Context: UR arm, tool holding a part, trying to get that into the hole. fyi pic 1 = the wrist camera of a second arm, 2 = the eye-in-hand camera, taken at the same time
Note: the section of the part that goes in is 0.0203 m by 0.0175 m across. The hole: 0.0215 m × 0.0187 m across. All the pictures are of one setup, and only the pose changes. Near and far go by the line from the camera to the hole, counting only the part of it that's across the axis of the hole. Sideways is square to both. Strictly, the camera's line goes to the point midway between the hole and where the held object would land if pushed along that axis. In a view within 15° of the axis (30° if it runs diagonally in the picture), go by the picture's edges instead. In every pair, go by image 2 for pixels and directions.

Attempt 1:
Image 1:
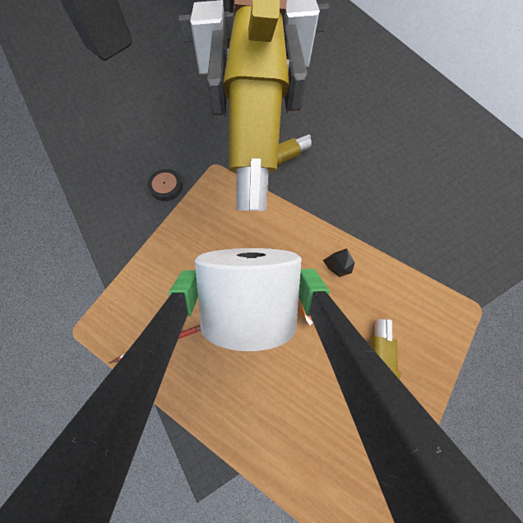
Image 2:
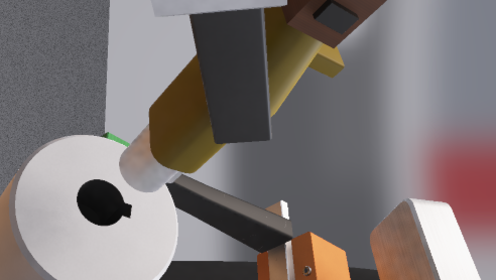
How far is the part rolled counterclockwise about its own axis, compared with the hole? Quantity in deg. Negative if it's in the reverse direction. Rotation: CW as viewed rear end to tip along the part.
7

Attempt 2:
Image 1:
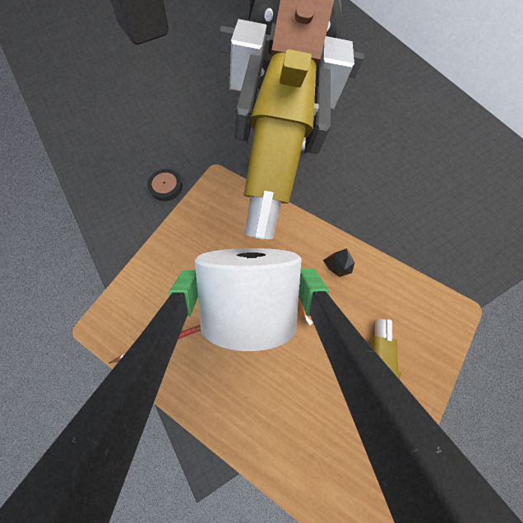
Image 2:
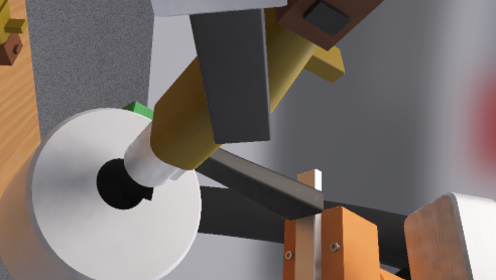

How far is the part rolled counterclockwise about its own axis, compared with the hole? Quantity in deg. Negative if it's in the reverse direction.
0
